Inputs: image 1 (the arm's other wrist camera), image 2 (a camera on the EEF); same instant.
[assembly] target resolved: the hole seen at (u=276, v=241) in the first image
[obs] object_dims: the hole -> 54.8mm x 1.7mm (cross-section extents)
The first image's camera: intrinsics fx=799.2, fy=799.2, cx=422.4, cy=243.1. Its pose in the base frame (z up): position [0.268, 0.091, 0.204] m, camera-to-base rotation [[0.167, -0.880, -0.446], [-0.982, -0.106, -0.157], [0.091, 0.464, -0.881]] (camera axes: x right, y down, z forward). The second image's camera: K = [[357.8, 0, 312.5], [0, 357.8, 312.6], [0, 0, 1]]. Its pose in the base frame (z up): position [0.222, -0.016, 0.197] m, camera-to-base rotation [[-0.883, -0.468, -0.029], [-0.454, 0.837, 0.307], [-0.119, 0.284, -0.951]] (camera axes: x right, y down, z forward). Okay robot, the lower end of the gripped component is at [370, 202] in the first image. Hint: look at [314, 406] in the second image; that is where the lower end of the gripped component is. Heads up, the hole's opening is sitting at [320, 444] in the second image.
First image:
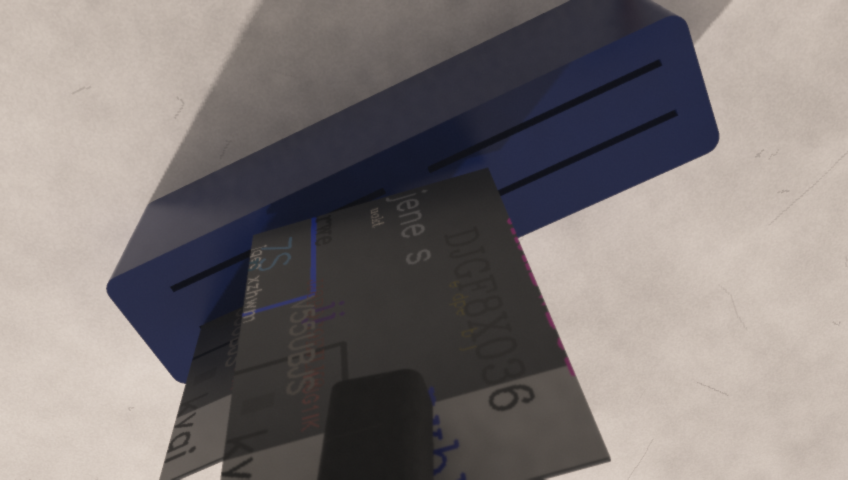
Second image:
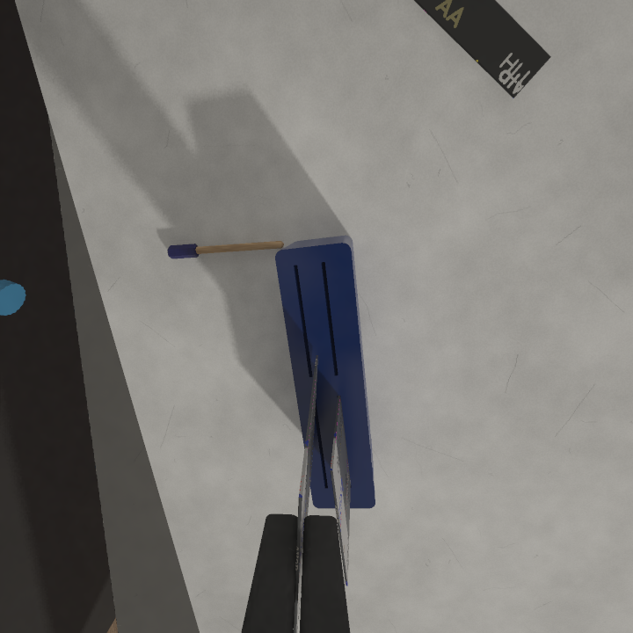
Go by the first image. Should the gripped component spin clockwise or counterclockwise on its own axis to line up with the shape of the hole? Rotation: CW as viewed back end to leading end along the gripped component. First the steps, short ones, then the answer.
Across its leading end, its midline runs from [259, 234] to [482, 170]
Matched to the hole, that would run from [268, 249] to [476, 153]
So it's rolled about 10° clockwise
Answer: Counterclockwise
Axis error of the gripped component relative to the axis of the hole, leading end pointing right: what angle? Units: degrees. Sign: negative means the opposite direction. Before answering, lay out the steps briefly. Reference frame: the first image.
Leading end at [370, 202]
50 mm back along its center line: [387, 342]
If it were straight, that would be at [380, 329]
The difference has a component of 8.3 px right
At about 5.99 px/mm, that's 8.3 / 5.99 = 1.4 mm
Its back end leans asin(1.4 / 50) = 2° that way, so its leading end points left
Answer: -2
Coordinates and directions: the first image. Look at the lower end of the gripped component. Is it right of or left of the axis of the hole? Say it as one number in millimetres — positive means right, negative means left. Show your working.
Leading end at [370, 202], hole at [276, 241]
Gap along the axis ≈ 2.3 mm
Pushed straight in, it lands at [370, 198]
Its miss has a component of 91.9 px right
Scale that way ≈ 4.48 px/mm
Offset = 91.9 / 4.48 = 20.5 mm
Answer: 20.5
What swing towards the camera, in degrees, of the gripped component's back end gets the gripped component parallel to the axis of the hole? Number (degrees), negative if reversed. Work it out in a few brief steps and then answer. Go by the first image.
Leading end at [370, 202]
50 mm back along its center line: [387, 342]
If it were straight, that would be at [380, 329]
The difference has a component of 14.0 px farther from the camera
At about 5.02 px/mm, that's 14.0 / 5.02 = 2.8 mm
Its back end leans asin(2.8 / 50) = 3° that way, so its leading end points closer to the camera
Answer: 3
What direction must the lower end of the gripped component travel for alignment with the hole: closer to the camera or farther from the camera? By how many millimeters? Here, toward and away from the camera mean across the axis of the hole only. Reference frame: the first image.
11.8 mm farther
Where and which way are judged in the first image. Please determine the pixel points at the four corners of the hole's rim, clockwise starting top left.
[172, 285], [380, 188], [383, 194], [176, 291]
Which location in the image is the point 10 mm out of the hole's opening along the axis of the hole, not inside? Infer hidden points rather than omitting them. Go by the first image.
[272, 262]
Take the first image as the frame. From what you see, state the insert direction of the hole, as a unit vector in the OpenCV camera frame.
[-0.09, -0.46, 0.88]
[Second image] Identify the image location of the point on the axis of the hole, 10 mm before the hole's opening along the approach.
[318, 457]
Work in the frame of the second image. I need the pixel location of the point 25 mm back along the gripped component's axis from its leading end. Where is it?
[311, 437]
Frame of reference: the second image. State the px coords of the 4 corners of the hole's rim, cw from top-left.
[312, 398], [315, 398], [327, 487], [324, 487]
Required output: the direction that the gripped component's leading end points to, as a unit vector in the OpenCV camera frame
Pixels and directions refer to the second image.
[0.06, -0.28, 0.96]
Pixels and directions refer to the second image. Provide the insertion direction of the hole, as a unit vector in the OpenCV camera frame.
[0.12, -0.28, 0.95]
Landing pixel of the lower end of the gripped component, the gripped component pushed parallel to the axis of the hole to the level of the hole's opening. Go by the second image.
[315, 403]
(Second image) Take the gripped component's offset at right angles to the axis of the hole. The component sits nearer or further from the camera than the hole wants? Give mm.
Nearer, 22.8 mm.
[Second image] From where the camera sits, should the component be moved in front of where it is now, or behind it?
behind
